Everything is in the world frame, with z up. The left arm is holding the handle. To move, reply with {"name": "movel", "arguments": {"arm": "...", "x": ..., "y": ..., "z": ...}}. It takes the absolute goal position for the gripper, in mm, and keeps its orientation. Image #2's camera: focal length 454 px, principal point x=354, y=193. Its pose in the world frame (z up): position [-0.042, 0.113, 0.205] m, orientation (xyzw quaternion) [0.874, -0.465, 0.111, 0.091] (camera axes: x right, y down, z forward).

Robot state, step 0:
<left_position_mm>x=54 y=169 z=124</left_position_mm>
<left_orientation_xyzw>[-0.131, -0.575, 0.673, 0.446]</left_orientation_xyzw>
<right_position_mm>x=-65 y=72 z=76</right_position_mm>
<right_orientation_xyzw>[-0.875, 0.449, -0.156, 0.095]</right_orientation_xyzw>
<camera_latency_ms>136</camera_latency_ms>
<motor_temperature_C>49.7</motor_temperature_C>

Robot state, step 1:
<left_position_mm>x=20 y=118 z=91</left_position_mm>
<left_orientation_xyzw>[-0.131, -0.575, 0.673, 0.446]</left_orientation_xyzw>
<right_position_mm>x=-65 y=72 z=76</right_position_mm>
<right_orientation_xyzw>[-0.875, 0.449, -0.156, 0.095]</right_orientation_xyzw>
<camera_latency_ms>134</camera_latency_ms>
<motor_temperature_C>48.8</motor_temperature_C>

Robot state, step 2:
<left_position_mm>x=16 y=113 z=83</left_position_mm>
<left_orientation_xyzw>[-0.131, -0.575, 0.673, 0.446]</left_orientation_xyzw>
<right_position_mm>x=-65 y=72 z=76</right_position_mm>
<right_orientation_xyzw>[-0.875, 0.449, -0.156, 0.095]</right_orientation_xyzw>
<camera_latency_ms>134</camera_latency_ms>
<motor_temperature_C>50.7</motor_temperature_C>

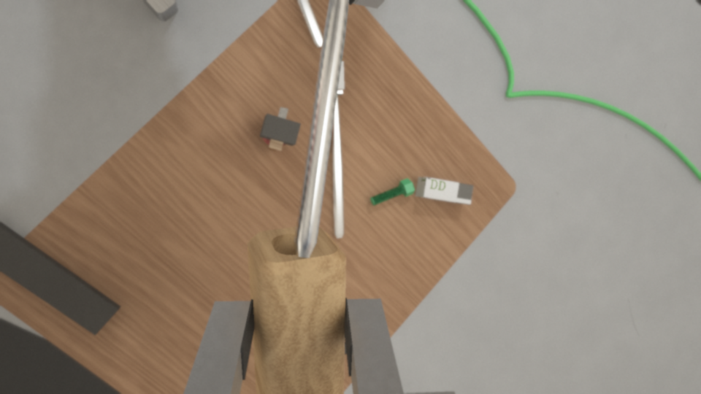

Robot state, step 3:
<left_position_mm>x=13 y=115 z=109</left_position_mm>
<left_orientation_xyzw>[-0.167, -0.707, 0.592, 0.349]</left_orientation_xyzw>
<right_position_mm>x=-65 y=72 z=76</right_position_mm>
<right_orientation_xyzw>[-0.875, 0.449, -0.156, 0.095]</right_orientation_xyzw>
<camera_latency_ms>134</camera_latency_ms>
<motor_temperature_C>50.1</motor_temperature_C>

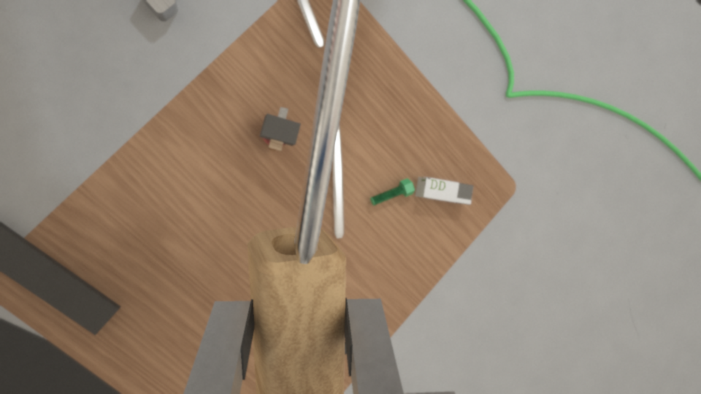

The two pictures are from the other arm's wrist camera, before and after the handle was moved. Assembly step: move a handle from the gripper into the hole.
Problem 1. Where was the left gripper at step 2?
x=16 y=113 z=83
